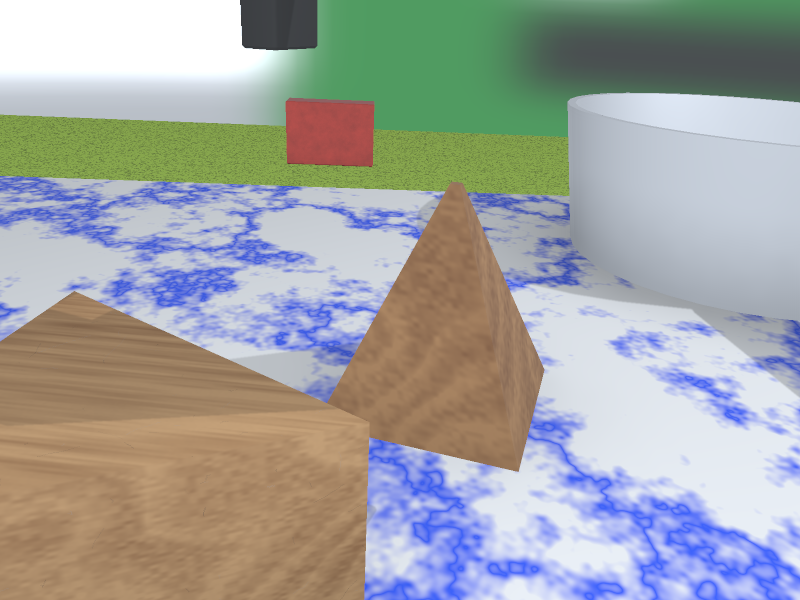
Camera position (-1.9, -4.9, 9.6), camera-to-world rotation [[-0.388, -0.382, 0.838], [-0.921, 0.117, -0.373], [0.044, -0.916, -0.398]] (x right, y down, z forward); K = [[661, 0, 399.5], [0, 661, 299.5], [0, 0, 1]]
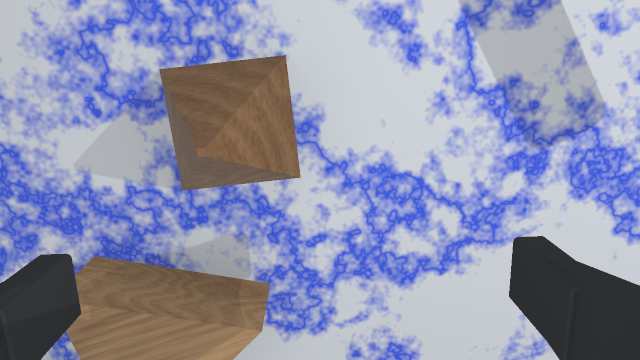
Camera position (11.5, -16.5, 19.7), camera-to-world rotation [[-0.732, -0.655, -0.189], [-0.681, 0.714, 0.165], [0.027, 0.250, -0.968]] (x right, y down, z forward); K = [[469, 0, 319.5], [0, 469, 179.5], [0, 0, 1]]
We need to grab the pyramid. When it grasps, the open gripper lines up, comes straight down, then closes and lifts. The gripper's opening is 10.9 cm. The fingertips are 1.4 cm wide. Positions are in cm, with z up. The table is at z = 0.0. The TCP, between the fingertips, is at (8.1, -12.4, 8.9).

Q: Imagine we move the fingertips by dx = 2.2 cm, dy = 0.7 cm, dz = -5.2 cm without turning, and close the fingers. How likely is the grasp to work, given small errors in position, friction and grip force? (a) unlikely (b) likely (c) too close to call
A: c
